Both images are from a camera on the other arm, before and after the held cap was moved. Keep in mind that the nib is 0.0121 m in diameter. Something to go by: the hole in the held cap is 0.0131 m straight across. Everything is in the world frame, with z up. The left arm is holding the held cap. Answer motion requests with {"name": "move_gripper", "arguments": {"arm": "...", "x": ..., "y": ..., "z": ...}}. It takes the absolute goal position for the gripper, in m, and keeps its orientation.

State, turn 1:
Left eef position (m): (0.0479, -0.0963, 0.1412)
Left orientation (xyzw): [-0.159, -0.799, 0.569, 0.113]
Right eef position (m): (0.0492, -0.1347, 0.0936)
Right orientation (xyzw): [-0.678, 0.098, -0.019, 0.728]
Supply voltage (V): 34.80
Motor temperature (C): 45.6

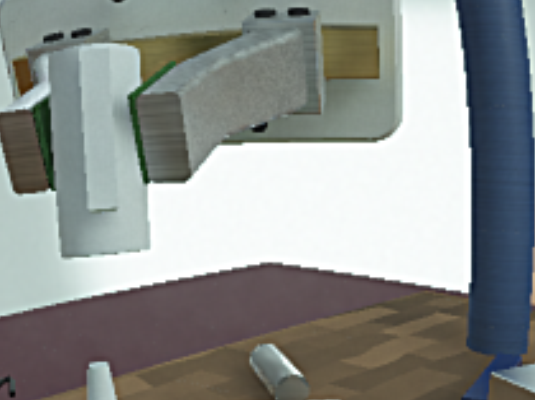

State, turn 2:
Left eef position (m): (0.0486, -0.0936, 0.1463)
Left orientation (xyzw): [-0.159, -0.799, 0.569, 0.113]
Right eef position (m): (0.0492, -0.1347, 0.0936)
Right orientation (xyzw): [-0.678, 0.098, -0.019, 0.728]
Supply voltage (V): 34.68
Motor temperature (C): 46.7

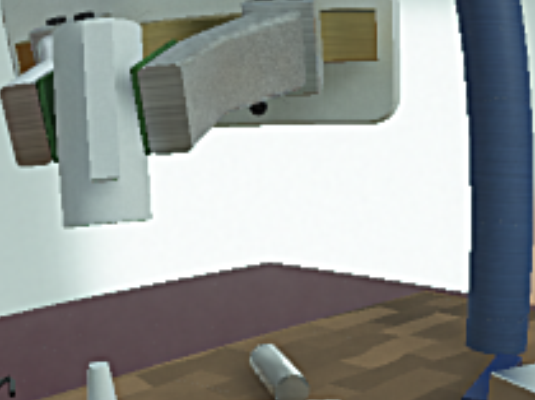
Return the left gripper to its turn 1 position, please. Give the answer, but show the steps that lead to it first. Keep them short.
Now at (0.0486, -0.0936, 0.1463)
Move by (-0.0007, -0.0027, -0.0051)
x: 0.0486 - 0.0007 = 0.0479
y: -0.0936 - 0.0027 = -0.0963
z: 0.1463 - 0.0051 = 0.1412
=> {"name": "move_gripper", "arguments": {"arm": "left", "x": 0.0479, "y": -0.0963, "z": 0.1412}}

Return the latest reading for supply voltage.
34.68 V
